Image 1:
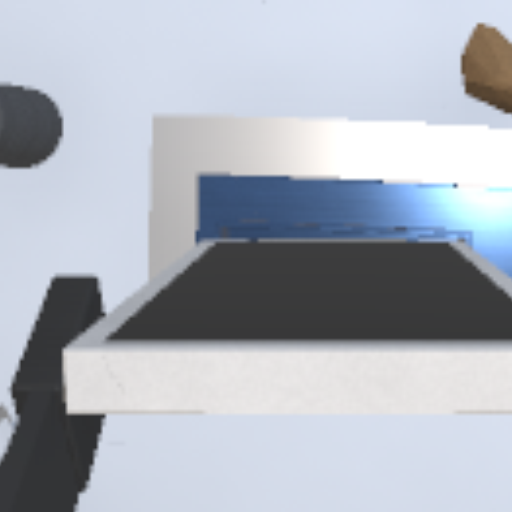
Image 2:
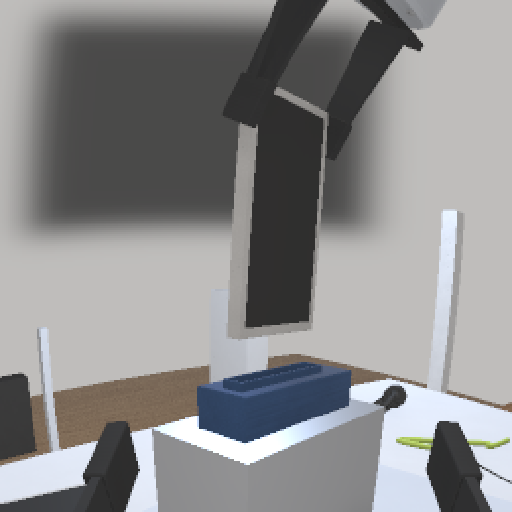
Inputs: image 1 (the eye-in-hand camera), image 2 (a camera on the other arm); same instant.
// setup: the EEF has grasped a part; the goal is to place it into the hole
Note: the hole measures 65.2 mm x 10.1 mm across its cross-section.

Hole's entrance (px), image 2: (276, 371)
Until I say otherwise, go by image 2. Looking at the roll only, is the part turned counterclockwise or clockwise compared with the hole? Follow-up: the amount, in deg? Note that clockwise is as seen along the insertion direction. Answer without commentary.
Counterclockwise, 2.4 degrees
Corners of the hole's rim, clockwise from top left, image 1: (220, 227), (466, 238), (464, 275), (219, 265)
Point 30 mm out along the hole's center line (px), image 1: (344, 260)
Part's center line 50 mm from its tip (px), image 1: (332, 284)
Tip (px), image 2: (273, 332)
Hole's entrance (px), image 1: (343, 251)
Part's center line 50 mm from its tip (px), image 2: (279, 237)
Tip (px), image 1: (332, 254)
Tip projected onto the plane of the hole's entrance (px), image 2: (272, 371)
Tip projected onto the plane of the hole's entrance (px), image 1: (332, 248)
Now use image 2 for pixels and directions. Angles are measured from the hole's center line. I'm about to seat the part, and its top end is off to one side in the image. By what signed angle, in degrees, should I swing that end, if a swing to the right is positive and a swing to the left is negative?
-1.6°
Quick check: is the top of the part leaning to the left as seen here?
No.
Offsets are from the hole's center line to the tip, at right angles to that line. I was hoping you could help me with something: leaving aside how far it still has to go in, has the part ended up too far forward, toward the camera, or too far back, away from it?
forward
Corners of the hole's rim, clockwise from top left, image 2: (226, 378), (304, 362), (318, 364), (241, 382)
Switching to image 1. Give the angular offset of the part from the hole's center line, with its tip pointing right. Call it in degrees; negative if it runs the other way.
0.0
